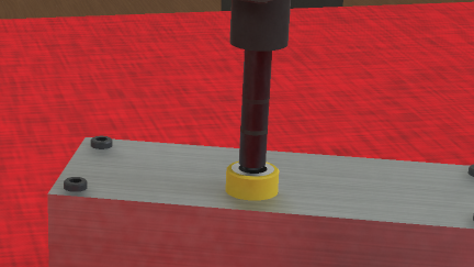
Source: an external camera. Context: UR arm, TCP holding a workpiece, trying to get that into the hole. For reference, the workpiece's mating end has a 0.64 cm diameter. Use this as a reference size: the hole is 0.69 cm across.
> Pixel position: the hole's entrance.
(252, 168)

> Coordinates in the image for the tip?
(252, 167)

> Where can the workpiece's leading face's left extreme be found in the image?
(242, 166)

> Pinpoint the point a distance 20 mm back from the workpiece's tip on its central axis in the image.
(256, 85)

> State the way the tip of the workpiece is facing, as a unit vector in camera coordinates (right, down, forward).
[-0.01, 0.91, 0.41]

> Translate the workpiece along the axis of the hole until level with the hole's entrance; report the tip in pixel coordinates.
(251, 171)

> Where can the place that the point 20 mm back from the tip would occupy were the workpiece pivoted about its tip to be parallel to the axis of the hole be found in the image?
(256, 85)

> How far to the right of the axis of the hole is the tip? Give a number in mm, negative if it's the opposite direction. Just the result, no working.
0

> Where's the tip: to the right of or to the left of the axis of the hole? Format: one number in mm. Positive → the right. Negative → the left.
0

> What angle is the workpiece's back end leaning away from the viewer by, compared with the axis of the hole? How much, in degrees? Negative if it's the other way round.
0

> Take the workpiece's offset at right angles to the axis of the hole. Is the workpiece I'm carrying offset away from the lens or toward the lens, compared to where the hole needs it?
It's offset toward the lens.

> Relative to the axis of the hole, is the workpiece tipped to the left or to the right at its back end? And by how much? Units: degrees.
0°
